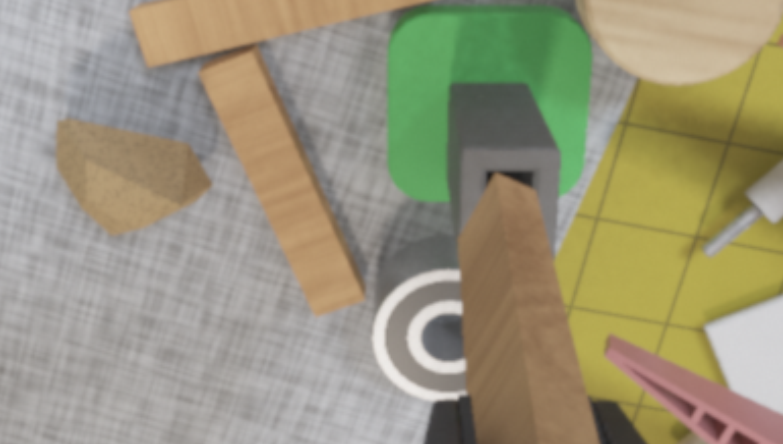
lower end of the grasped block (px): (496, 214)
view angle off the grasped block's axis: 28 degrees
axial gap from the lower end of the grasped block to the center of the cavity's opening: 18.0 mm
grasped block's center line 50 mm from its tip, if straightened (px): (542, 397)
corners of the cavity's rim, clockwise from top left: (487, 173), (534, 173), (530, 246), (484, 245)
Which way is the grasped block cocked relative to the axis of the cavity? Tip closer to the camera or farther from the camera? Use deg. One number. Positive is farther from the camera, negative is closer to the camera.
-1
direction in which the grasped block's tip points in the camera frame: [0.05, -0.34, 0.94]
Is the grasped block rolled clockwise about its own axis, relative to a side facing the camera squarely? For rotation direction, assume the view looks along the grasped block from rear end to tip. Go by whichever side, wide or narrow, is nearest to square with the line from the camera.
yes
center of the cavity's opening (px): (509, 210)
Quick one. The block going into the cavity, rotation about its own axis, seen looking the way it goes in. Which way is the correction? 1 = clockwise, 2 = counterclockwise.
2
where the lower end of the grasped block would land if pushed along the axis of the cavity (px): (486, 174)
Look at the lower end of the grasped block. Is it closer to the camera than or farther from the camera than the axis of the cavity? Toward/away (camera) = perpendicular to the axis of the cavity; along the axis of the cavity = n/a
closer
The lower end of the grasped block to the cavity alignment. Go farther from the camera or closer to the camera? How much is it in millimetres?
farther, 8.6 mm
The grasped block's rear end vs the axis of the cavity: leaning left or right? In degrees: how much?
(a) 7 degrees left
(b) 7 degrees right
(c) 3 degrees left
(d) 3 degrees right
c
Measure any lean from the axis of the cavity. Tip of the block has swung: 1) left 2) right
2
